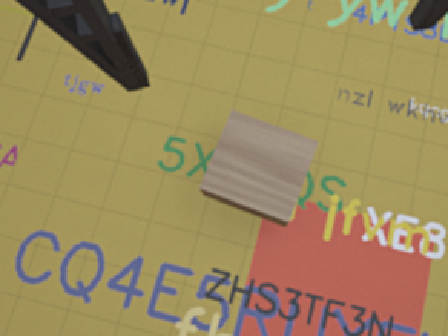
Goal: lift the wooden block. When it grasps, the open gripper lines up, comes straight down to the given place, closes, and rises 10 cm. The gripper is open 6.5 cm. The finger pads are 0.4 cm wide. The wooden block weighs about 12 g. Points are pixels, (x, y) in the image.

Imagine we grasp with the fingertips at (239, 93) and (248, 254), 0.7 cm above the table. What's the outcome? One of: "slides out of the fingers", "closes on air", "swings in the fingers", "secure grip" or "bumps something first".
secure grip
